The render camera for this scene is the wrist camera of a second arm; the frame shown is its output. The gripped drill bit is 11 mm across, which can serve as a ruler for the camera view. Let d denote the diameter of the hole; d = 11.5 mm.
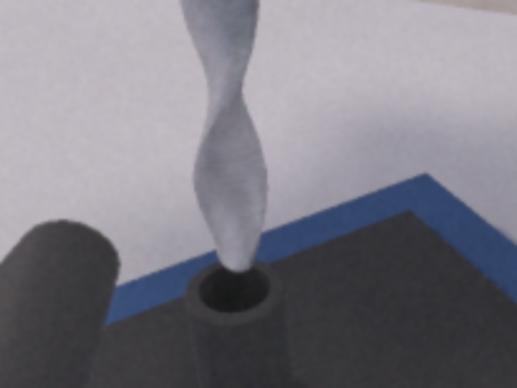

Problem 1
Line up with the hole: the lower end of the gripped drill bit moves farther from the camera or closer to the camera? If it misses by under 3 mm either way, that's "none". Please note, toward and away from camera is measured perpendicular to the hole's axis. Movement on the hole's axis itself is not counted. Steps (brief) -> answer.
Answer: Leading end at [235, 256], hole at [234, 288]
Gap along the axis ≈ 7.1 mm
Pushed straight in, it lands at [239, 291]
Its miss has a component of 4.0 px closer to the camera
Scale that way ≈ 4.15 px/mm
Offset = 4.0 / 4.15 = 1.0 mm
Final answer: none

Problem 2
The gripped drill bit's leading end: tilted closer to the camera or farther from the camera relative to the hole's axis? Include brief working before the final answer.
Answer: Leading end at [235, 256]
30 mm back along its center line: [223, 62]
If it were straight, that would be at [213, 81]
The difference has a component of 23.6 px farther from the camera
At about 3.34 px/mm, that's 23.6 / 3.34 = 7.1 mm
Its rear end leans asin(7.1 / 30) = 14° that way, so its leading end points closer to the camera
Final answer: closer

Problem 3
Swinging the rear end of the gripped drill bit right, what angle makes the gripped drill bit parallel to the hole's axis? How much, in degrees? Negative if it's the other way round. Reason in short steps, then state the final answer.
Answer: Leading end at [235, 256]
30 mm back along its center line: [223, 62]
If it were straight, that would be at [213, 81]
The difference has a component of 12.1 px right
At about 7.32 px/mm, that's 12.1 / 7.32 = 1.7 mm
Its rear end leans asin(1.7 / 30) = 3° that way, so its leading end points left
Final answer: -3

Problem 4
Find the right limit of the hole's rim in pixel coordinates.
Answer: [270, 283]

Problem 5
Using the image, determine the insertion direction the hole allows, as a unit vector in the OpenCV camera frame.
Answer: [0.05, 0.82, 0.57]

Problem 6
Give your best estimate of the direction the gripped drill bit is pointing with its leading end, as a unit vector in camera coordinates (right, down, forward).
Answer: [0.03, 0.93, 0.36]
